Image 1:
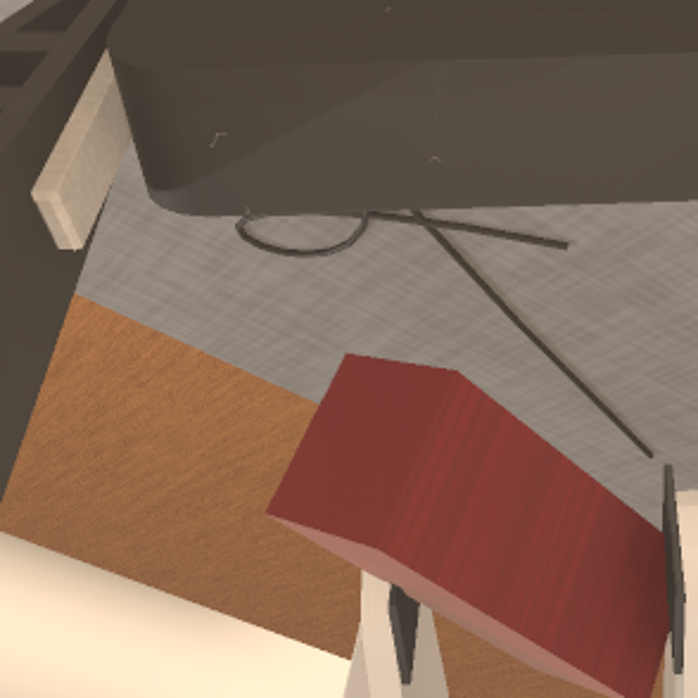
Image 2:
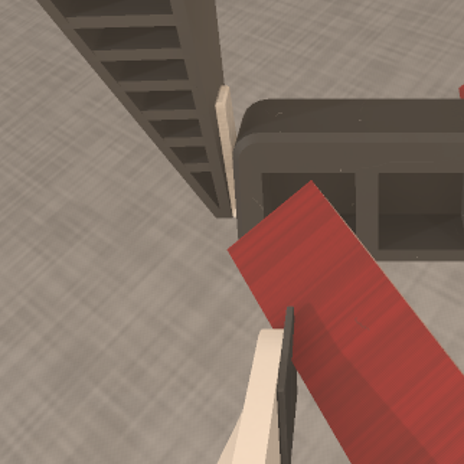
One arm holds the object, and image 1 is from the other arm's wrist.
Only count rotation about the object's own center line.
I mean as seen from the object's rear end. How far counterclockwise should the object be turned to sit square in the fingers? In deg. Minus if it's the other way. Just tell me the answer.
-26
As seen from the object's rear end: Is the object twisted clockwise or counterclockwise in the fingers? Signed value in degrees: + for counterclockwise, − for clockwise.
+26
